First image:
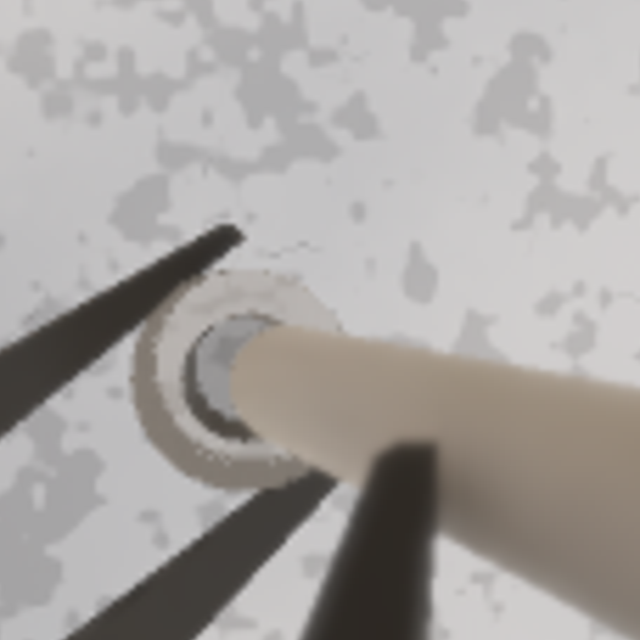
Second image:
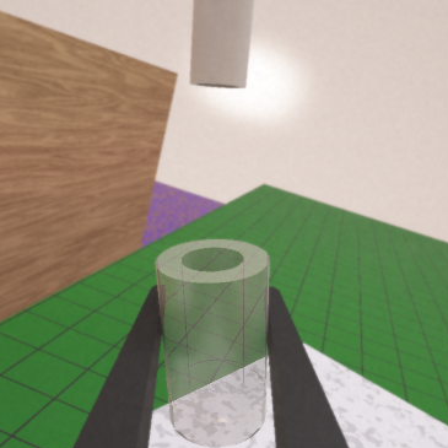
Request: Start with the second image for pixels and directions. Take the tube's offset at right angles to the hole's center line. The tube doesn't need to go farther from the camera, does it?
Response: No, it doesn't.
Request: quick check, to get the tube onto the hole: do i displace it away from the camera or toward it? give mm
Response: toward the camera, 3.9 mm
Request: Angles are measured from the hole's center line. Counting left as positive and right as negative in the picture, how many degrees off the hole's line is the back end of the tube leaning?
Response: -6°
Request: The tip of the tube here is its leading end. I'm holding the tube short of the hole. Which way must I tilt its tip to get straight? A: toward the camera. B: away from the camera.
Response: B
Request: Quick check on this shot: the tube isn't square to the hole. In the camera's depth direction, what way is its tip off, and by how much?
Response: Toward the camera, 7°
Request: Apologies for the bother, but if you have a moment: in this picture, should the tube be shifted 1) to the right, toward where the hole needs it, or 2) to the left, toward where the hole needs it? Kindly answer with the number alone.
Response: 2
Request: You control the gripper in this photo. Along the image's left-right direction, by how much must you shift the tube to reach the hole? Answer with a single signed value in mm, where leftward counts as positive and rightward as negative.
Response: +1.9 mm
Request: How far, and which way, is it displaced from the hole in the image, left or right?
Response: 1.9 mm right
